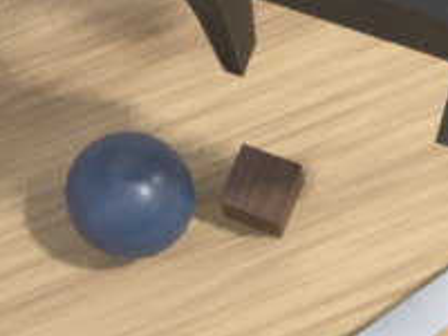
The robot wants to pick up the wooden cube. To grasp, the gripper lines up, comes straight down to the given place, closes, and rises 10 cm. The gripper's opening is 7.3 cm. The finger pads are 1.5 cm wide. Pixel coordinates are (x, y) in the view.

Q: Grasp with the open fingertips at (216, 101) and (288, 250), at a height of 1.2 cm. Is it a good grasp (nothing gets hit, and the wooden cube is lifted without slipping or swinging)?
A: Yes.
